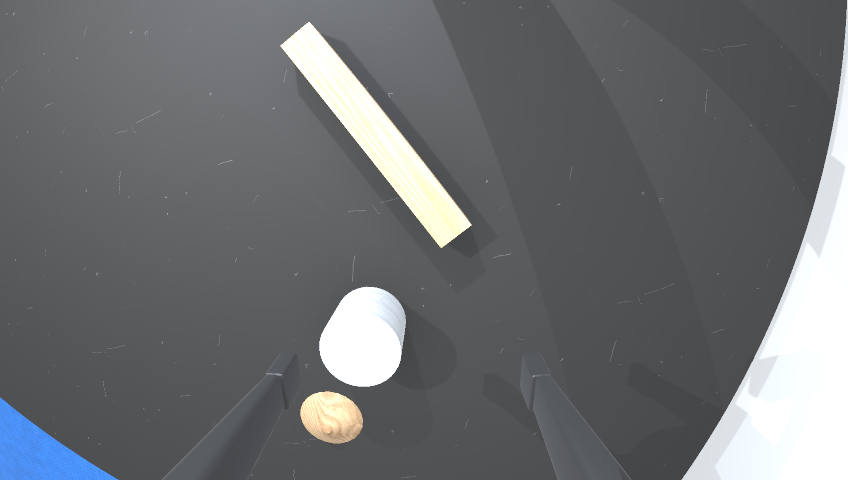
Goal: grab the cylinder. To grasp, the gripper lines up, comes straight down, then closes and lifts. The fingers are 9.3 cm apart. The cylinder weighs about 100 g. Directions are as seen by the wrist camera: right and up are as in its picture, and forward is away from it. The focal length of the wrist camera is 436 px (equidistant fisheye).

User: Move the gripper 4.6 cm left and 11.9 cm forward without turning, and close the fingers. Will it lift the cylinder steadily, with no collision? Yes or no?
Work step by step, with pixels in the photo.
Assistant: Open fingertips: [284, 318] and [416, 320]
Their height above the table: 2.1 cm
Way in: clear.
The fingers overlap it by 3.1 cm from their tips.
Width at the pads: 5.1 cm
Once gripped, the pads press on it about 5° from head-on.
Weight: about 100 g
Center of mass: [365, 334], 0.9 cm horizontally from the middle of where it's gripped
The pads can hold that.
Answer: Yes

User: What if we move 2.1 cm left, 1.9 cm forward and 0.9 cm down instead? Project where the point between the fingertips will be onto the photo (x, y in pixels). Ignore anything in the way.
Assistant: [364, 378]

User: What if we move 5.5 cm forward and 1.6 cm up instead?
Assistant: [412, 312]
